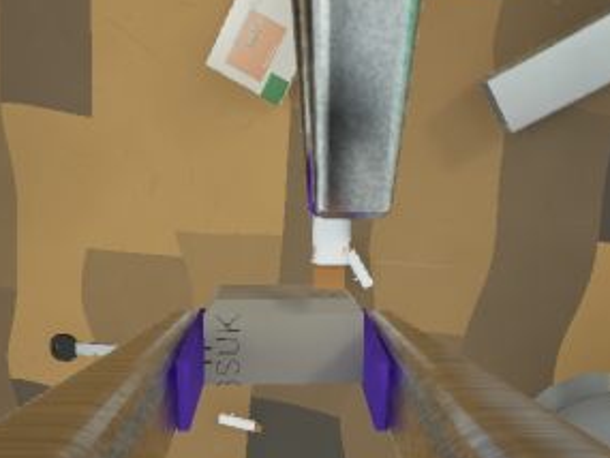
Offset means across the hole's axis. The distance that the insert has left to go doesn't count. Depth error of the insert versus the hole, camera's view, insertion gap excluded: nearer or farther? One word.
nearer
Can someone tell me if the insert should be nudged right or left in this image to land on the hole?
It should be nudged left.
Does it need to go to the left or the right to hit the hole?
left
